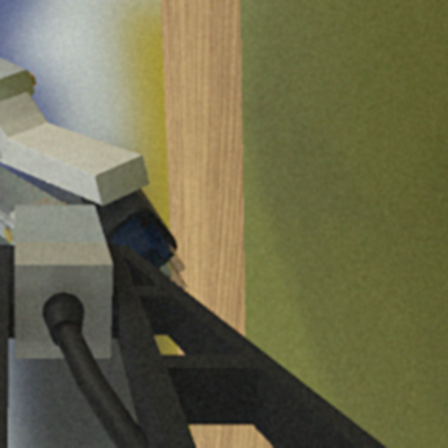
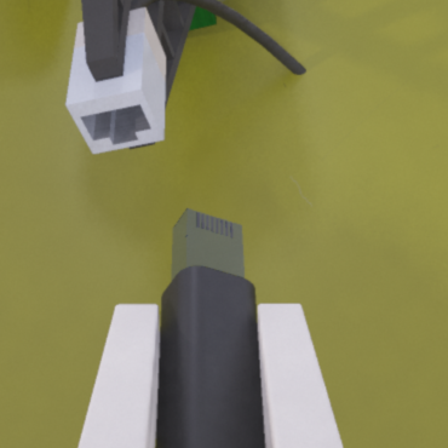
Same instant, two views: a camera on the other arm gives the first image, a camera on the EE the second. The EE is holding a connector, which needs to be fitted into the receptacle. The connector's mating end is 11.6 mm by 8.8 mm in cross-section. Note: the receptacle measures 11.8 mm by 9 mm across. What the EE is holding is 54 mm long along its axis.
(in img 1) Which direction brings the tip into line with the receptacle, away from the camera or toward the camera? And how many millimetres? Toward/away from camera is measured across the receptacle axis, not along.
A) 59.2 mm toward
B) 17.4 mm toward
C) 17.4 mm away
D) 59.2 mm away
B

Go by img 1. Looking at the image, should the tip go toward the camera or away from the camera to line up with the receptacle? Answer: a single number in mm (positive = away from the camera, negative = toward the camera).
-17.4

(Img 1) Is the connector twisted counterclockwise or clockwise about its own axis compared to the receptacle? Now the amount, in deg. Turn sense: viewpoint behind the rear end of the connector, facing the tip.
Clockwise, 41°

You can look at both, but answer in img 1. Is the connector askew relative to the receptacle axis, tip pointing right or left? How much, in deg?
Right, 3°

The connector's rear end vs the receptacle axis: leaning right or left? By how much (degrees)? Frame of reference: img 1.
Left, 3°

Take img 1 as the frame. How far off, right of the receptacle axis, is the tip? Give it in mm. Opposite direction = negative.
+16.5

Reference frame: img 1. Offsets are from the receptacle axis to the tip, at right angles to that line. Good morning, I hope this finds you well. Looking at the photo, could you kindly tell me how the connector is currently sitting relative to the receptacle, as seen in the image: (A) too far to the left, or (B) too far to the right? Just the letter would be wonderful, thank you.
B
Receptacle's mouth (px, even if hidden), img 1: (54, 243)
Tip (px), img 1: (156, 277)
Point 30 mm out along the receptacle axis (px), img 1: (46, 187)
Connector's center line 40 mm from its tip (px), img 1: (117, 204)
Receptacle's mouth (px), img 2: (116, 123)
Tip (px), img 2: (207, 225)
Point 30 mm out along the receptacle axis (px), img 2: (104, 256)
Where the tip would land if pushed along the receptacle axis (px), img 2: (205, 180)
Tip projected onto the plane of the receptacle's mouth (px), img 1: (169, 306)

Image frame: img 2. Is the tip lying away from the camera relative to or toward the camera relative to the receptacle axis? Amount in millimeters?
Away, 16.1 mm
